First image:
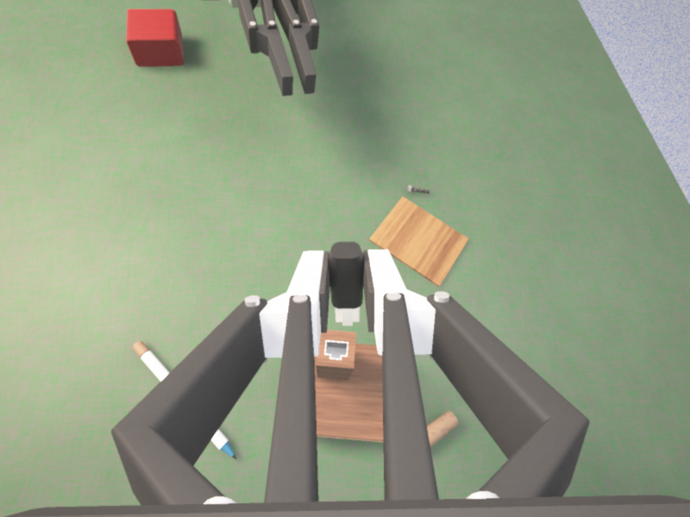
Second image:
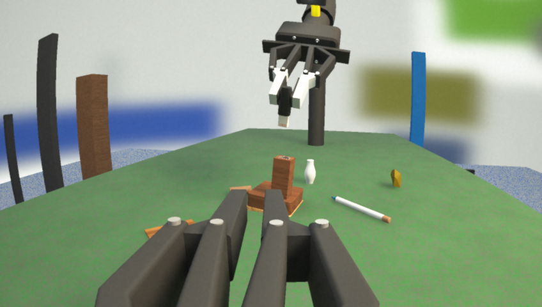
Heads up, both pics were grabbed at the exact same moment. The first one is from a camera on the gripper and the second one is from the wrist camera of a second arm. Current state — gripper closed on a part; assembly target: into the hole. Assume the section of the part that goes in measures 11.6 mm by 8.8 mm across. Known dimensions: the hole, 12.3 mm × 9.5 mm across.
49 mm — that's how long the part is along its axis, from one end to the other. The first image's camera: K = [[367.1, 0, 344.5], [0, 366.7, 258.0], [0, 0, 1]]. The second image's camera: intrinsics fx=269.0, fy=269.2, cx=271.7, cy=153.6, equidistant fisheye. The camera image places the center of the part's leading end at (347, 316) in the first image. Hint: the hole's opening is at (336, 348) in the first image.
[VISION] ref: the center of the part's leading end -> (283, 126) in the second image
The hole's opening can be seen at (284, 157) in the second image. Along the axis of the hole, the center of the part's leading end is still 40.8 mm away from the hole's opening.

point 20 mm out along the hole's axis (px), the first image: (337, 340)
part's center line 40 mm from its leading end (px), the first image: (346, 264)
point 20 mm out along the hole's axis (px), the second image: (286, 142)
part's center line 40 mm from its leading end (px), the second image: (285, 94)
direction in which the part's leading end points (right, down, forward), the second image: [-0.07, 0.87, 0.48]
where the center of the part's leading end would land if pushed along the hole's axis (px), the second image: (280, 158)
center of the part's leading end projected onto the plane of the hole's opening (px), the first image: (343, 336)
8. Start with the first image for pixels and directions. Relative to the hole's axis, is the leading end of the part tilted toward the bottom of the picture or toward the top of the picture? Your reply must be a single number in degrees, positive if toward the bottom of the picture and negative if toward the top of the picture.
16.0
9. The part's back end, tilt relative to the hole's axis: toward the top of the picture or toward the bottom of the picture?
up
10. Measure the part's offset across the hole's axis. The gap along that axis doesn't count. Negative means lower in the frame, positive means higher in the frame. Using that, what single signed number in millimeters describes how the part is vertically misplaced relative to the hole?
+7 mm
